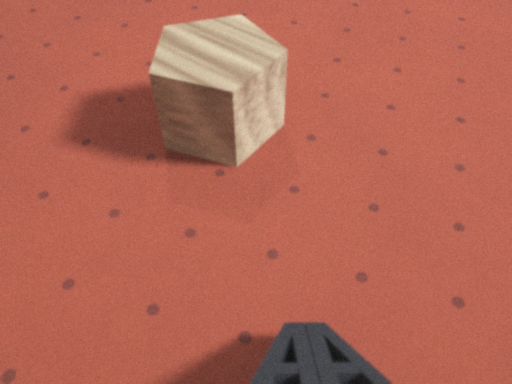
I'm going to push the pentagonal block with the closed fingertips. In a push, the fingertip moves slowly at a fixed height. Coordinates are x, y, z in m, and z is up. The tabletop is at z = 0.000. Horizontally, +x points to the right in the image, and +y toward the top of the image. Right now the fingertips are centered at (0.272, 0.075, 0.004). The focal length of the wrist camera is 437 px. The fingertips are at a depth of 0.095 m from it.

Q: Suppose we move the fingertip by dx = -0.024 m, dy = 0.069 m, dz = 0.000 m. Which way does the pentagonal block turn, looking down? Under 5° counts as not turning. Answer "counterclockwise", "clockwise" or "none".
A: none

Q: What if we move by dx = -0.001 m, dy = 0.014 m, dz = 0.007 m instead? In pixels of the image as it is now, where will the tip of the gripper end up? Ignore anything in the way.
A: (297, 269)
